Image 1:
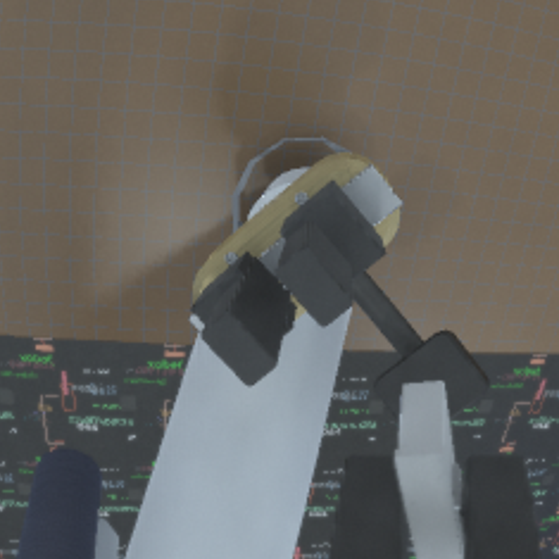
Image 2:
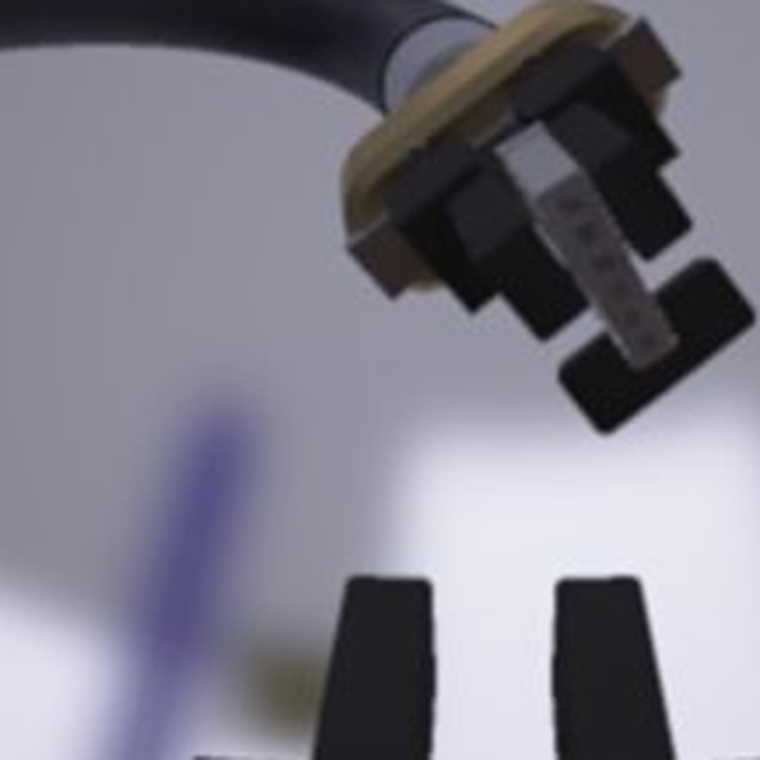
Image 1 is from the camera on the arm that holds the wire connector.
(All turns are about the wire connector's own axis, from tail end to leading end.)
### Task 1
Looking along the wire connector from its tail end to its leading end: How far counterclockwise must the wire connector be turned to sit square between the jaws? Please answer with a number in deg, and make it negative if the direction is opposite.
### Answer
-6.4
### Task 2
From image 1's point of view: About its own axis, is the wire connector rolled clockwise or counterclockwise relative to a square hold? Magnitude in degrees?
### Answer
6.4° counterclockwise
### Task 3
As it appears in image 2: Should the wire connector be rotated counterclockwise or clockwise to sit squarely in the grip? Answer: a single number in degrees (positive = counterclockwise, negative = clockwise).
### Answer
+6.4
